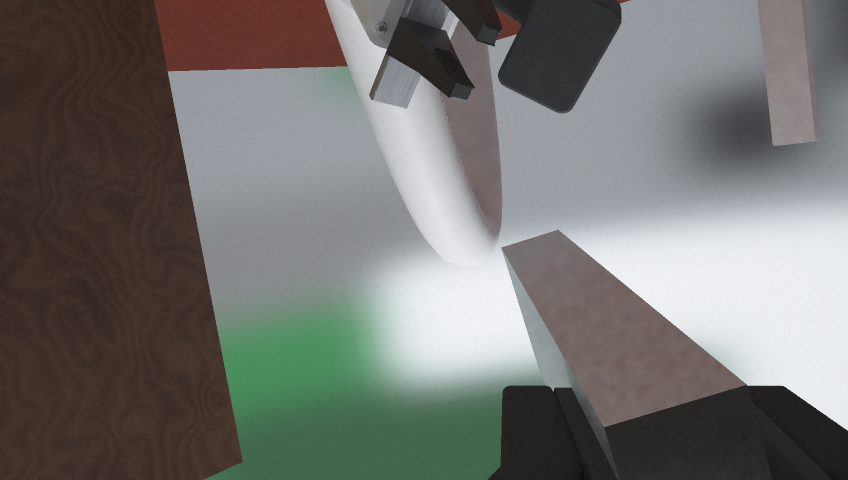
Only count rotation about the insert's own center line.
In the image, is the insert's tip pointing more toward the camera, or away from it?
away
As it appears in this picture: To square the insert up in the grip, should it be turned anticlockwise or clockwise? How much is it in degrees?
18 deg clockwise
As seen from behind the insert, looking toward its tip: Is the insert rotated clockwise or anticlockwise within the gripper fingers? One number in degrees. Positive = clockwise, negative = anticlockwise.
-18
